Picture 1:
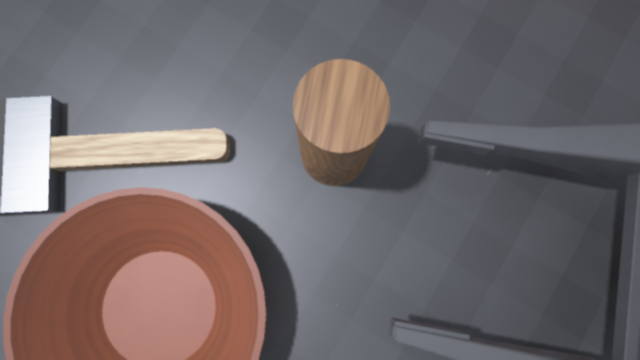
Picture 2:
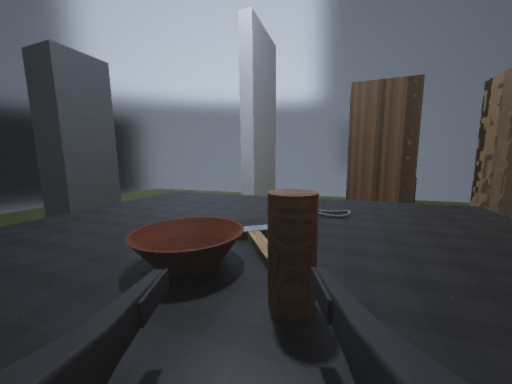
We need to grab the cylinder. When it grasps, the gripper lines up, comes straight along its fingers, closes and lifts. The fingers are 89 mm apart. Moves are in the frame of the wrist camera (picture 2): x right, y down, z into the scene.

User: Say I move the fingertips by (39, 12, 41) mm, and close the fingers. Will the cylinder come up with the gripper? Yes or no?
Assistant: Yes
